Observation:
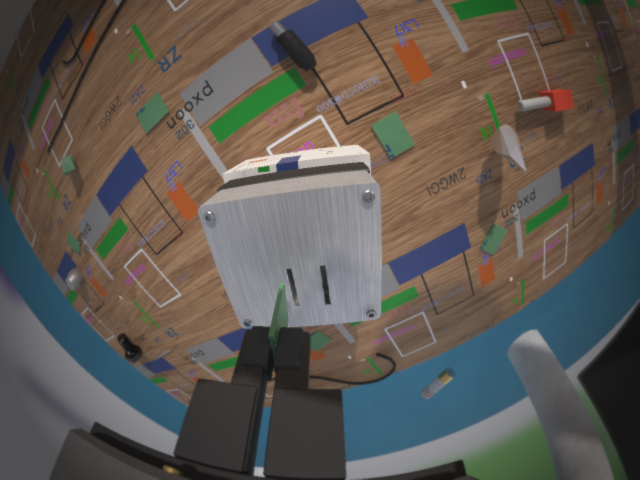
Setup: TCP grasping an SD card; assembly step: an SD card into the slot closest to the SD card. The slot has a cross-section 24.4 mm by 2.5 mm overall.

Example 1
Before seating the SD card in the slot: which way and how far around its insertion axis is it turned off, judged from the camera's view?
clockwise 7°

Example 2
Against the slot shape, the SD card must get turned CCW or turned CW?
CCW

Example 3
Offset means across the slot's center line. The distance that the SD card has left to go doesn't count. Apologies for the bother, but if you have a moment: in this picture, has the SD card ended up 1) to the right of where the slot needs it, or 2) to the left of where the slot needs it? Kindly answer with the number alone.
2

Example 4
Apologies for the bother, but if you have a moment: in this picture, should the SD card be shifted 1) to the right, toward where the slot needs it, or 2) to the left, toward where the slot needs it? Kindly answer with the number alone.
1

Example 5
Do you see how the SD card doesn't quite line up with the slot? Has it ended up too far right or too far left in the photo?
It's ended up too far left.

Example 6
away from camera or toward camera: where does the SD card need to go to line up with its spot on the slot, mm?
toward camera, 2 mm

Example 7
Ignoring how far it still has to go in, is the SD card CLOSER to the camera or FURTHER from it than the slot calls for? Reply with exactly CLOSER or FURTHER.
FURTHER

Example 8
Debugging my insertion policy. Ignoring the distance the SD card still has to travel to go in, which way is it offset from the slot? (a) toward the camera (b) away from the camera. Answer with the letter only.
b
